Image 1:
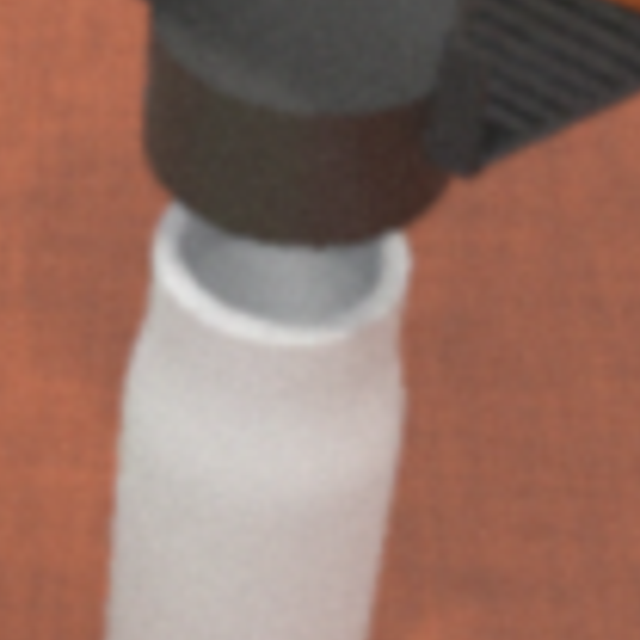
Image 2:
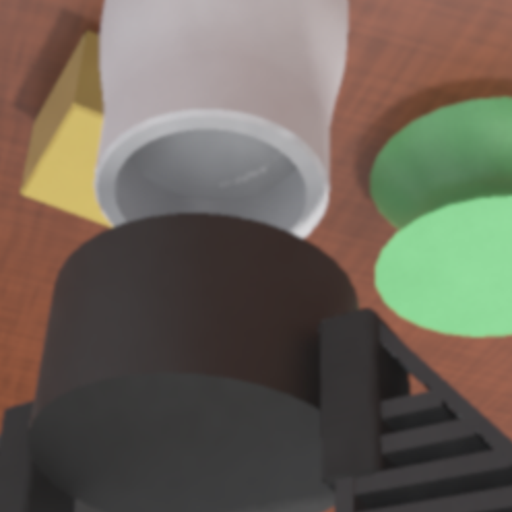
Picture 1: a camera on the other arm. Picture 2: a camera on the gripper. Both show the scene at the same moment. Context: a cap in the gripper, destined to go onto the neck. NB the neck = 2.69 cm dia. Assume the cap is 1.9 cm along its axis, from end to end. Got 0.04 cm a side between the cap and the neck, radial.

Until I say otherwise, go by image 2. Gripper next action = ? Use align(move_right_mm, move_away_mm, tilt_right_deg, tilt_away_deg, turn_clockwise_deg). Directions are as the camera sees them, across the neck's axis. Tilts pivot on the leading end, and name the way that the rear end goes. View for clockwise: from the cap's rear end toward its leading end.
align(-0.3, 0.1, 0, 0, 0)
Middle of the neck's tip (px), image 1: (281, 249)
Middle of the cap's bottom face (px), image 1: (297, 142)
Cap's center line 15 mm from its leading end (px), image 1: (310, 32)
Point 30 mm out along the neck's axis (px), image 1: (308, 38)
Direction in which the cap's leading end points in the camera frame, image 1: [0.04, 0.74, 0.67]
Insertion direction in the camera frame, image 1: [0.03, 0.74, 0.68]
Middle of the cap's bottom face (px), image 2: (203, 308)
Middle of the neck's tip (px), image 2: (209, 196)
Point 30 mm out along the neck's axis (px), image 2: (190, 422)
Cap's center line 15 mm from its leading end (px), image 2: (193, 430)
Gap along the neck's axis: 16.0 mm
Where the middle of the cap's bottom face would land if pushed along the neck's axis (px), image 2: (212, 196)
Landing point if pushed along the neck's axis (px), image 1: (283, 251)
